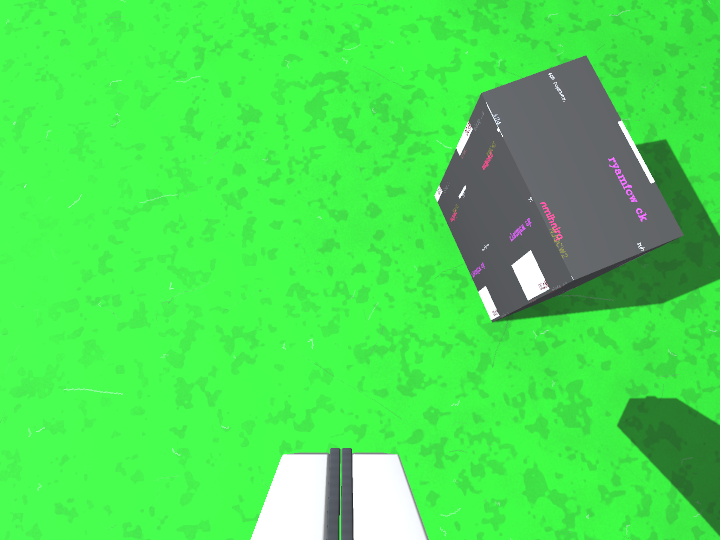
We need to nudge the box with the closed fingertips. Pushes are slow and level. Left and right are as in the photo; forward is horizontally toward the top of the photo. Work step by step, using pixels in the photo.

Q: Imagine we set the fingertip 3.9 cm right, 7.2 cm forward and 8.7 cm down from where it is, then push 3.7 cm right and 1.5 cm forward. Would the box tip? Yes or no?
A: Center of mass: (531, 211)
Path: (456, 222) to (560, 182)
The push is 7.6 cm up, and the edge of the base is 1.9 cm past the center of mass.
Tipping takes table friction over about 0.2, and most tables have more.
Answer: Yes
